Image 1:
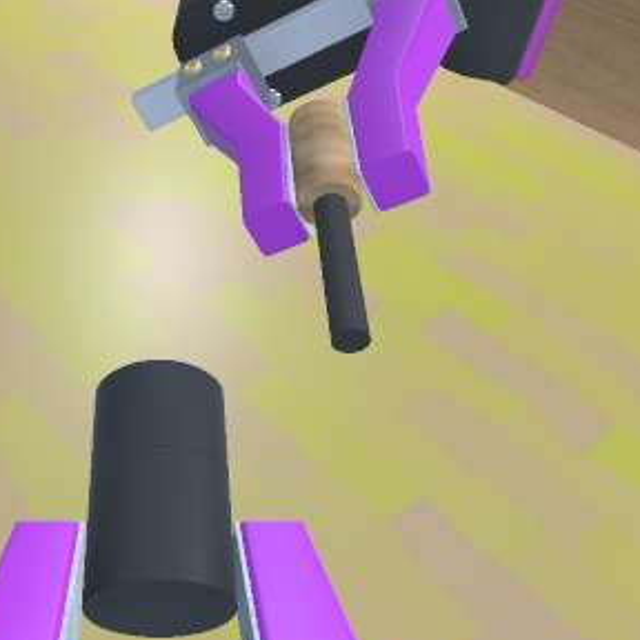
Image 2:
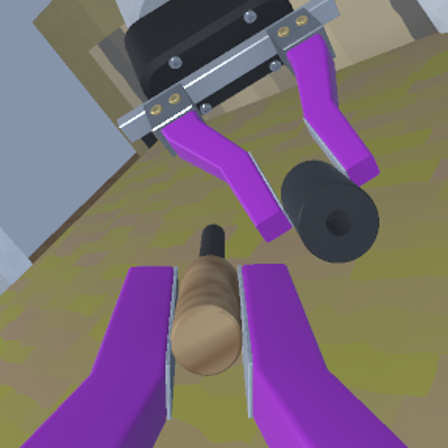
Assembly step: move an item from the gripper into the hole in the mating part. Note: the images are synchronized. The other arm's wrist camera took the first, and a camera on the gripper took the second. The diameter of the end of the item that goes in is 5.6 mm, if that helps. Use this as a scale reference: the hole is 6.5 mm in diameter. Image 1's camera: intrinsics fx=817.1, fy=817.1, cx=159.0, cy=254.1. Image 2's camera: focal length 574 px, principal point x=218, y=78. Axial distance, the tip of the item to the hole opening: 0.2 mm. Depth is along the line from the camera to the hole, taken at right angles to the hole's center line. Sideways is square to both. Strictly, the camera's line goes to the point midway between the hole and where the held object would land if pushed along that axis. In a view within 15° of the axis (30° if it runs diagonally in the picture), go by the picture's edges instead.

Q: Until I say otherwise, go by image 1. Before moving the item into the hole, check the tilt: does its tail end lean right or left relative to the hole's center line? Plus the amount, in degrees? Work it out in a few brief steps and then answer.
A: Tip at x=351, y=341
50 mm back along its center line: x=318, y=126
If it were straight, that would be at x=307, y=126
The difference has a component of 10.9 px right
At about 5.46 px/mm, that's 10.9 / 5.46 = 2.0 mm
Its tail end leans asin(2.0 / 50) = 2° that way, so its tip points left
So: 2 degrees right
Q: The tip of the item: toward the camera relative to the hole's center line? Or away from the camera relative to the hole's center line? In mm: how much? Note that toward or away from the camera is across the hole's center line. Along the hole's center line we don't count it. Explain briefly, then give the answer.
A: Image 1: tip at x=351, y=341, hole at x=159, y=396
Image 2: tip at x=213, y=235, hole at x=339, y=223
Let g be the gap along the axis, d the offset away from image 1's camera, and s the offset to the right in image 1
s ≈ 29.1 mm
In image 1 it looks 7.7 mm out along the axis: 0.83 g - 0.55 d + 0.08 s = 7.7
In image 2 it looks -16.4 mm out along the axis: 0.34 g + 0.9 d - 0.26 s = -16.4
Solving: g = 0.0 mm, d = -9.8 mm
So: 9.8 mm toward
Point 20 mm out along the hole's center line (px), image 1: x=159, y=298
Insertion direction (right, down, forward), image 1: [0.00, 0.72, -0.69]
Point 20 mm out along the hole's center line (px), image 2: x=361, y=249
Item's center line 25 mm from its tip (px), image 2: x=210, y=275
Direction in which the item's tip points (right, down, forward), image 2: [0.01, -0.04, 1.00]
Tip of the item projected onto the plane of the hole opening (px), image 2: x=213, y=235
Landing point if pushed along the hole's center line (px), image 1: x=351, y=342
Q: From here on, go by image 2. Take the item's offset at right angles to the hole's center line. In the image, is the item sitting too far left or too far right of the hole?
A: Left
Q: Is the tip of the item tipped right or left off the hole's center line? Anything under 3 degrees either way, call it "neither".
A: neither
